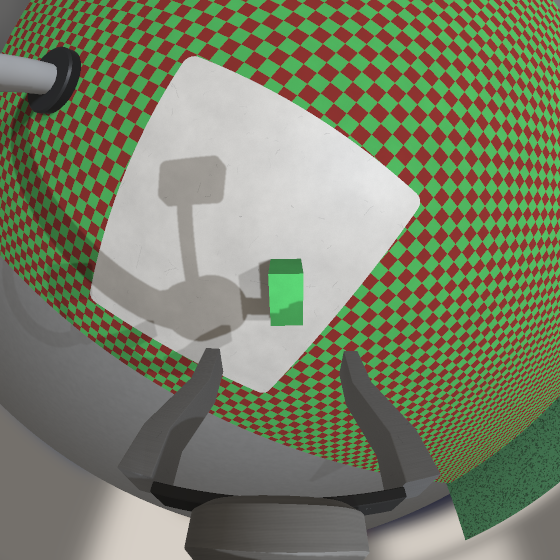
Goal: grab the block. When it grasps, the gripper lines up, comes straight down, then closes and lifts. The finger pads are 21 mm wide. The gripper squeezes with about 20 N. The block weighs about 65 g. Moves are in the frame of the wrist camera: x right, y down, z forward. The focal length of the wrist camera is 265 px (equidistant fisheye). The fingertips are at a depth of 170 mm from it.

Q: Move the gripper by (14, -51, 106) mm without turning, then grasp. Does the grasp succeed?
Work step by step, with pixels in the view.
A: Open fingertips: (256, 283) and (333, 285)
Their height above the table: 11 mm
Way in: clear.
The fingers overlap it by 30 mm from their tips.
Width at the pads: 31 mm
Once gripped, the pads press on it head-on.
Weight: about 65 g
Center of mass: (286, 291), 4 mm horizontally from the middle of where it's gripped
The pads can hold that.
Answer: Yes

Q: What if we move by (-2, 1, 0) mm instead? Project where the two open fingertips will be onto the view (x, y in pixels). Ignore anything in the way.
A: (219, 361) and (338, 364)

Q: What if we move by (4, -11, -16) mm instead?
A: (222, 352) and (354, 354)

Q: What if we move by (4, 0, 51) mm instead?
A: (239, 343) and (333, 345)

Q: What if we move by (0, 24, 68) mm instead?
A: (237, 363) and (324, 365)

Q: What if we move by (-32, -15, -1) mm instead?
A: (175, 337) and (293, 343)

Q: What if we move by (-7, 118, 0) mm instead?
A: (224, 486) and (321, 489)

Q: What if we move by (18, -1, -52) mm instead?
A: (235, 391) and (396, 389)

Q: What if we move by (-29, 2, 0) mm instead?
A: (181, 360) and (298, 366)
